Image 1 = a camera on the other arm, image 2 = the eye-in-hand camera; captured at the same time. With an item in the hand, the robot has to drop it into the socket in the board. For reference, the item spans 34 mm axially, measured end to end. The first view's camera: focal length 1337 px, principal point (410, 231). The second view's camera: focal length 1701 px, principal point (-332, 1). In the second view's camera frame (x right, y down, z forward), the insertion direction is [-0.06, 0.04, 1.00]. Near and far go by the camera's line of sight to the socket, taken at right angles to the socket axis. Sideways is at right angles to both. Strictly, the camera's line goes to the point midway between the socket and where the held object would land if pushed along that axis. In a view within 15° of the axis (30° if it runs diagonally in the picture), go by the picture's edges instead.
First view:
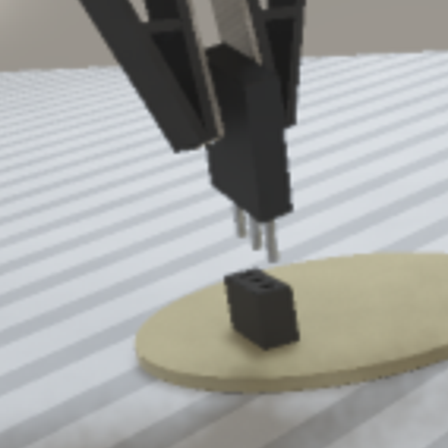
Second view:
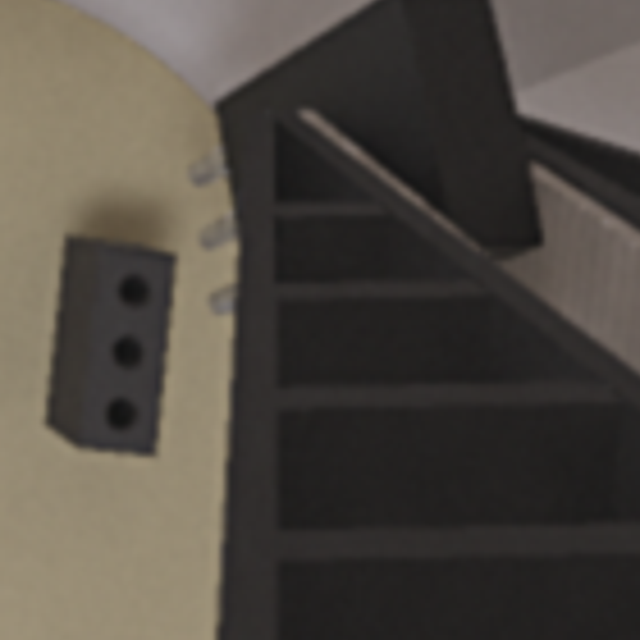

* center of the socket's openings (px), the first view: (256, 279)
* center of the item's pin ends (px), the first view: (257, 247)
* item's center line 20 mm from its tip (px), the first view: (244, 143)
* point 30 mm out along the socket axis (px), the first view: (229, 114)
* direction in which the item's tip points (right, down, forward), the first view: [0.04, 0.84, 0.54]
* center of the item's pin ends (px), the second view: (209, 238)
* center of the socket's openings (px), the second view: (129, 352)
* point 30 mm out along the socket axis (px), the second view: (279, 426)
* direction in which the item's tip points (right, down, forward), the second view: [-0.16, 0.35, 0.92]
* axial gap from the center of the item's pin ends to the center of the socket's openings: 8.5 mm
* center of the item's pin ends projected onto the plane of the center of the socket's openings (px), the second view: (171, 228)
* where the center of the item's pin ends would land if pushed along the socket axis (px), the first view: (265, 295)

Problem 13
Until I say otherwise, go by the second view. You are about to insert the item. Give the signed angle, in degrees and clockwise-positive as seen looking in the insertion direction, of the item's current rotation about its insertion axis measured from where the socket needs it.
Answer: -8°

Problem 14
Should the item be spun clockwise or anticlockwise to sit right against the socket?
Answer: clockwise

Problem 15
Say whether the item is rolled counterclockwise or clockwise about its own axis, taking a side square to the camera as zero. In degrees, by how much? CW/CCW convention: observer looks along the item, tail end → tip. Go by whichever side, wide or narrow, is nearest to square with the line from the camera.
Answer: 22° clockwise

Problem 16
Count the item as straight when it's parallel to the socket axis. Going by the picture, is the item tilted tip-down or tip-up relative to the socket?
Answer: tip-down
